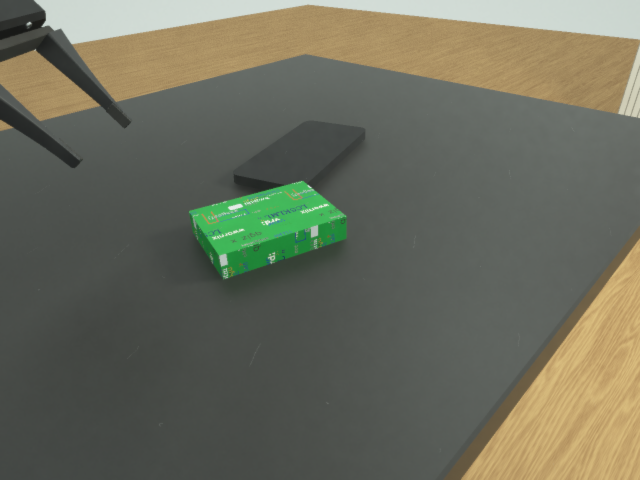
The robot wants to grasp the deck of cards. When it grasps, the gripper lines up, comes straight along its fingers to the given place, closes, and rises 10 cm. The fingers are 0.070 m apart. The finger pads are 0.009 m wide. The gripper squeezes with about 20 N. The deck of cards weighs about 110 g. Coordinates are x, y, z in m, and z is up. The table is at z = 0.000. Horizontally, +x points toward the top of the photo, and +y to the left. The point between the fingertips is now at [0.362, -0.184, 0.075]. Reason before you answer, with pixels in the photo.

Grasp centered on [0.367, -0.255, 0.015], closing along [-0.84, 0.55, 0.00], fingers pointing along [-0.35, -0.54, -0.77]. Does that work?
Open fingertips: [185, 232] and [247, 193]
Their height above the table: 0.015 m
Way in: clear.
The fingers overlap it by 0.010 m from their tips.
They meet a corner or a slope.
That's too steep for friction to hold.
Answer: No
